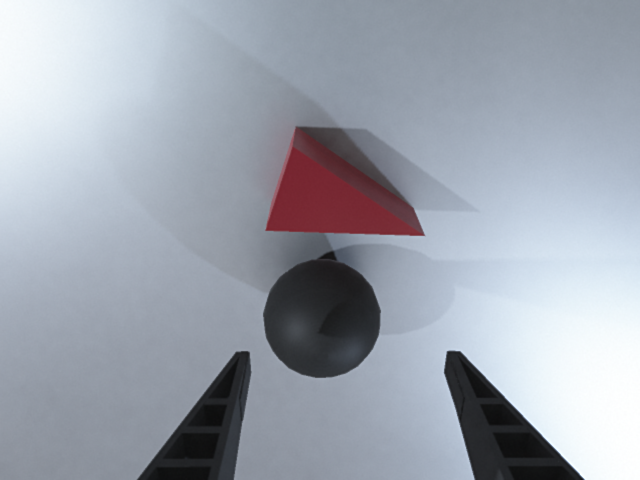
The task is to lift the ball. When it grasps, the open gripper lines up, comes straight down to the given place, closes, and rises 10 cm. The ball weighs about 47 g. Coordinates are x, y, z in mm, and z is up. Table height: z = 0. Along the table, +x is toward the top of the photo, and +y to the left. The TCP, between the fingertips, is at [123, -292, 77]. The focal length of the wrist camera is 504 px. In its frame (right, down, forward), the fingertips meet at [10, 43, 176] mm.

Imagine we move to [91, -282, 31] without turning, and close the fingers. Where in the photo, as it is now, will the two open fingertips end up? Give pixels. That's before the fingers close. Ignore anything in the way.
[244, 346] and [392, 346]

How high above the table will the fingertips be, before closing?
31 mm

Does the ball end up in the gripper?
Yes.

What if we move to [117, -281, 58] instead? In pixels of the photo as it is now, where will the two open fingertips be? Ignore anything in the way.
[229, 340] and [404, 339]

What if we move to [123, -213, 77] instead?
[24, 362] and [219, 361]
